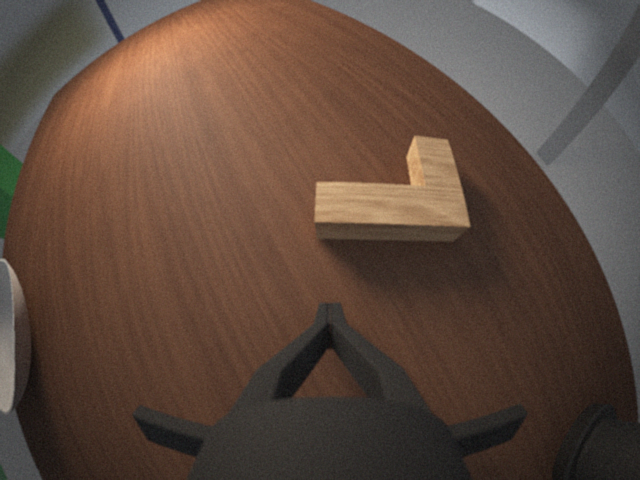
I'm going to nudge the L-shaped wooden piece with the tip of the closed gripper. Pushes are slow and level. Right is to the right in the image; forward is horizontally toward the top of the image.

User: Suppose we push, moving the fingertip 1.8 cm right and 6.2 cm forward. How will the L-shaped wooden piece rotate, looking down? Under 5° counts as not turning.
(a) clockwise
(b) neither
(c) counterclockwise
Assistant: a

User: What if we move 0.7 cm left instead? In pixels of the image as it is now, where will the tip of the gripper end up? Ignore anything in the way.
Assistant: (318, 315)
